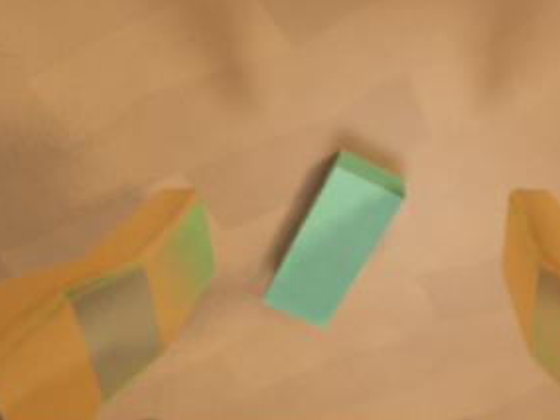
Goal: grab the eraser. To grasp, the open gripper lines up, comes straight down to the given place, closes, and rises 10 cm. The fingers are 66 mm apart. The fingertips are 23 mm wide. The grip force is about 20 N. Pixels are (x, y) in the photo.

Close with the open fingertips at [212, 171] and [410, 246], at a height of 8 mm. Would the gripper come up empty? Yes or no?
No
